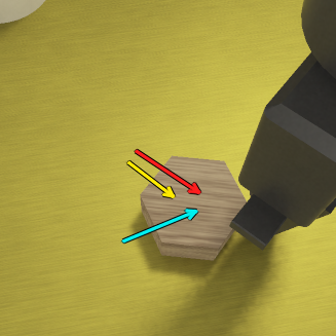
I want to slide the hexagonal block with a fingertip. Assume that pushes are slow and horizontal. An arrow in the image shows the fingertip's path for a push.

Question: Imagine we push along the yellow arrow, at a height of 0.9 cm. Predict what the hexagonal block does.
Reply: It slides along with almost no turn.
